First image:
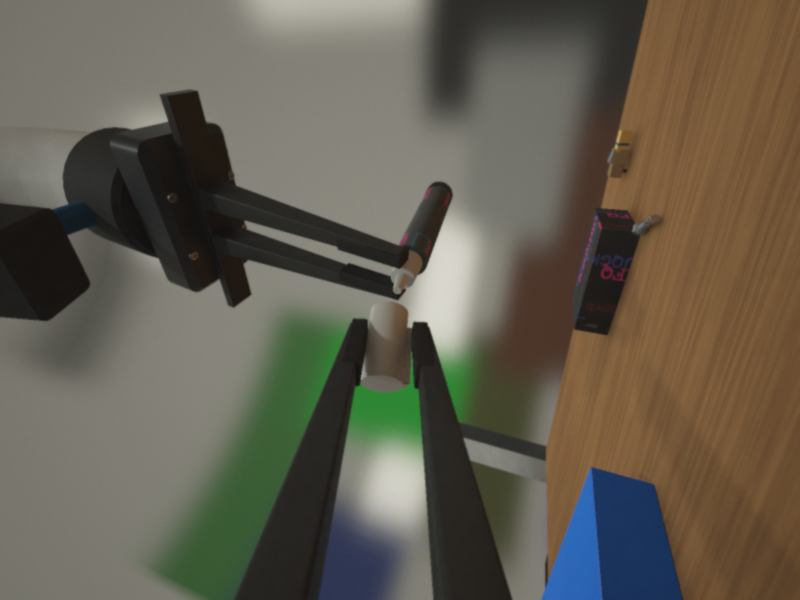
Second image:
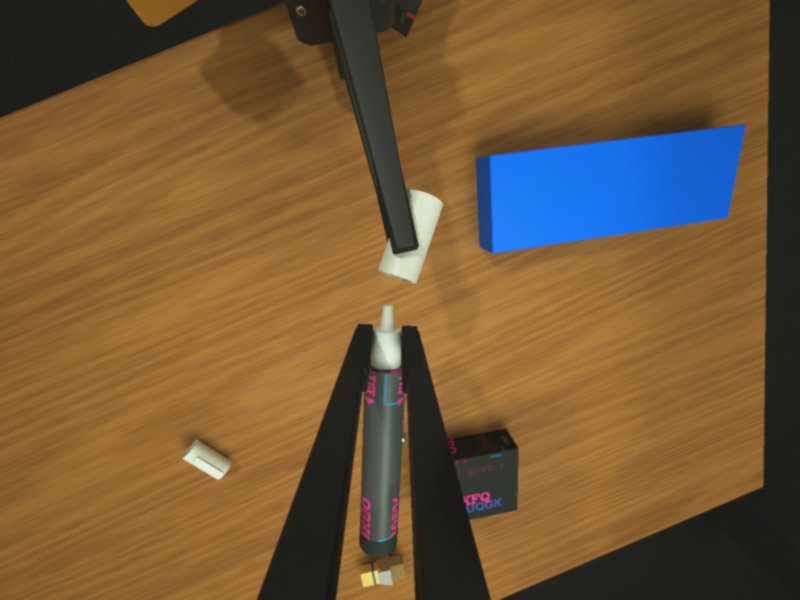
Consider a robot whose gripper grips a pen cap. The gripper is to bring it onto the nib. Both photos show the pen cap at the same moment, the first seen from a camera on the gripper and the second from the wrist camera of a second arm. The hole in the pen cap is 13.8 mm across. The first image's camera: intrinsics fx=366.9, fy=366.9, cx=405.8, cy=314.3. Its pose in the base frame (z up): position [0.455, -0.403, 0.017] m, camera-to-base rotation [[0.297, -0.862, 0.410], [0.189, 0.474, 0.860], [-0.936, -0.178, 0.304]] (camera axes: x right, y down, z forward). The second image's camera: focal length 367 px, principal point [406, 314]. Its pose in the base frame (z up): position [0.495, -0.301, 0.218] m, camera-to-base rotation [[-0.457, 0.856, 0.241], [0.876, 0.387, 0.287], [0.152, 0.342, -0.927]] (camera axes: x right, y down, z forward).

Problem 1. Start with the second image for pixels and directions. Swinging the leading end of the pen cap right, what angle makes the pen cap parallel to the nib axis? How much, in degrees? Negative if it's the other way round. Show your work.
Leading end at [397, 277]
30 mm back along its center line: [420, 207]
If it were straight, that would be at [400, 200]
The difference has a component of 20.9 px right
At about 2.5 px/mm, that's 20.9 / 2.5 = 8.4 mm
Its rear end leans asin(8.4 / 30) = 16° that way, so its leading end points left
So: 16
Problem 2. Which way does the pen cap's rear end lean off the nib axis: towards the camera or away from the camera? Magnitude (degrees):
11 deg away
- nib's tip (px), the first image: [397, 290]
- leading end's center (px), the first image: [389, 311]
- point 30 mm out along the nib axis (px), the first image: [378, 333]
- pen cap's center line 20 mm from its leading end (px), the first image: [385, 352]
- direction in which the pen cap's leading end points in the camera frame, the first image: [0.07, -0.83, 0.55]
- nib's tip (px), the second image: [388, 305]
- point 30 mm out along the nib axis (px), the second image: [391, 231]
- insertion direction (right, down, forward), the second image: [-0.05, 0.97, 0.22]
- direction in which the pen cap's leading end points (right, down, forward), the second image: [-0.32, 0.95, 0.02]
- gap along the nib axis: 12.0 mm
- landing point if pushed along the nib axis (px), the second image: [395, 306]
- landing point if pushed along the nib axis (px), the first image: [396, 295]
